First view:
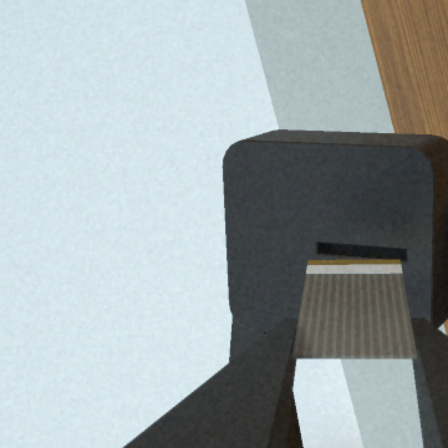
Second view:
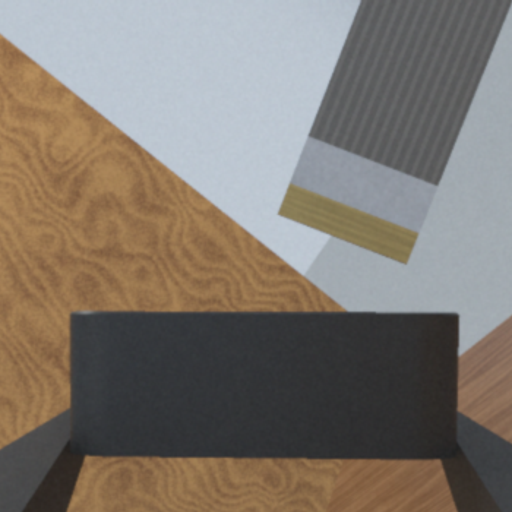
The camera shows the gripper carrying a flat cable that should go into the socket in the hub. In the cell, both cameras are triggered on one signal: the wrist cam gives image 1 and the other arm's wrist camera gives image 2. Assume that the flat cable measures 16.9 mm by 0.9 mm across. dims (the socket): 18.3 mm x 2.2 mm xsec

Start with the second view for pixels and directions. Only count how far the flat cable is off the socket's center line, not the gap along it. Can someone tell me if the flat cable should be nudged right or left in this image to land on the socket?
It should be nudged left.
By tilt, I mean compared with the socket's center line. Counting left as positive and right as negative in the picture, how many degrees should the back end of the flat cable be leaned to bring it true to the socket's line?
20.9°
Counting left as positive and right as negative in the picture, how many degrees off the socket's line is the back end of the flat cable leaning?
-20.9°
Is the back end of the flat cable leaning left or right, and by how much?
Right, 20.9°
